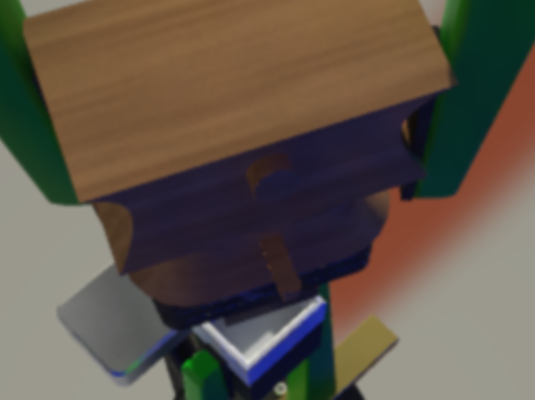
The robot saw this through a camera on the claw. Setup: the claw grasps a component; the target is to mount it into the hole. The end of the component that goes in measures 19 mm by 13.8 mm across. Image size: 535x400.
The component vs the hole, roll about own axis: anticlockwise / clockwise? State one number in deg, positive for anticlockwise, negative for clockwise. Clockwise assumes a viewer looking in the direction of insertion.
-24
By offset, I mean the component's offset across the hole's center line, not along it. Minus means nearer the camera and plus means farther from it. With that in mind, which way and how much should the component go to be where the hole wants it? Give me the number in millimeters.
+1.4 mm
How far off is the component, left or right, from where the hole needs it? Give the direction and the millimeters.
1.2 mm right
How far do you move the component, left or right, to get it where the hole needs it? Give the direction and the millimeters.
1.2 mm left
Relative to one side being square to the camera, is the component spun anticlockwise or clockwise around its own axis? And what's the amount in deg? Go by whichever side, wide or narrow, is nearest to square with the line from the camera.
anticlockwise, 14°
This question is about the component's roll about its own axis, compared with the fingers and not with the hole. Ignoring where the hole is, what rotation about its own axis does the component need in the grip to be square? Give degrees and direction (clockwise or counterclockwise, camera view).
19° clockwise
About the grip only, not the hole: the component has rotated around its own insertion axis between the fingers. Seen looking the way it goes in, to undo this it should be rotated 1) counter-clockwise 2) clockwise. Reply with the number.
2
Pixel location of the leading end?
(261, 283)
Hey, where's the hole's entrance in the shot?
(257, 308)
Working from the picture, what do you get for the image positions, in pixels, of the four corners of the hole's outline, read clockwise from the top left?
(202, 315), (267, 259), (312, 301), (247, 359)
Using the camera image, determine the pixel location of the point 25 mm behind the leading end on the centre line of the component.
(252, 202)
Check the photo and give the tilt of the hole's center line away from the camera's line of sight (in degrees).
29°
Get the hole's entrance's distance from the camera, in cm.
13.8 cm
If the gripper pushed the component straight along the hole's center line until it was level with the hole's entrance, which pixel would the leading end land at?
(263, 313)
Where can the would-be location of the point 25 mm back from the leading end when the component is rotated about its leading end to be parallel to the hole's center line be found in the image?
(254, 198)
